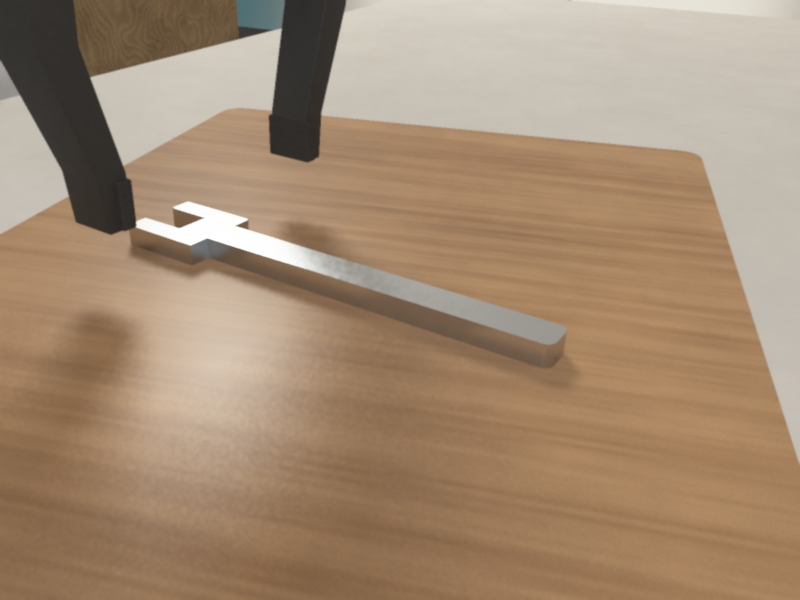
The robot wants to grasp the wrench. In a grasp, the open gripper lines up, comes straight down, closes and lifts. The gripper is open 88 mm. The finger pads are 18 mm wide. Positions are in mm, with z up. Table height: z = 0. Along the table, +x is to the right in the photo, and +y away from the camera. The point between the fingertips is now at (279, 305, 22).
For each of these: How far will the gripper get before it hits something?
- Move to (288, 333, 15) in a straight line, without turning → All the way
